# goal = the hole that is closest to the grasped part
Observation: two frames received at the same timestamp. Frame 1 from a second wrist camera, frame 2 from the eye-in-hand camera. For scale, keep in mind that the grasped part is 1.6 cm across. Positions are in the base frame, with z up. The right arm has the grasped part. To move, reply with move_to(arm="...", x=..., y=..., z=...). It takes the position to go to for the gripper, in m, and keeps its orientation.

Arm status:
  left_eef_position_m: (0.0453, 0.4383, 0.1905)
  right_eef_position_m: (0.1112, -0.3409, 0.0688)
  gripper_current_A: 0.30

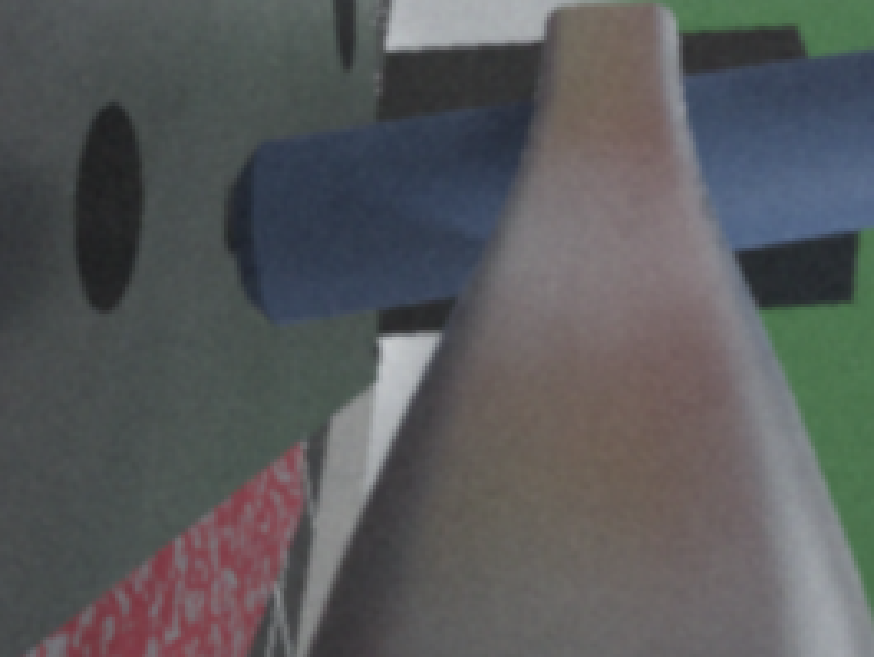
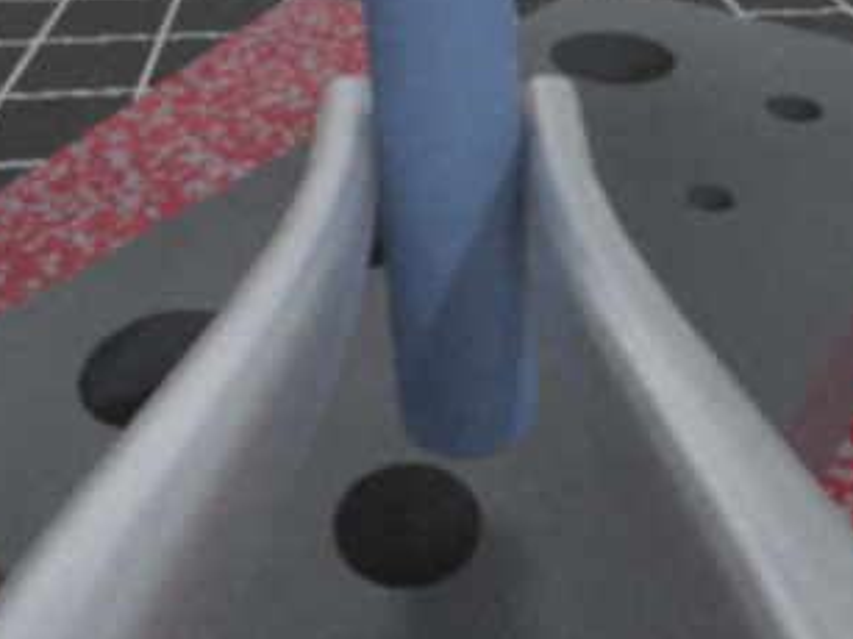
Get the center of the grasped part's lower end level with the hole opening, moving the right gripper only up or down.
move_to(arm="right", x=0.1112, y=-0.3409, z=0.0590)
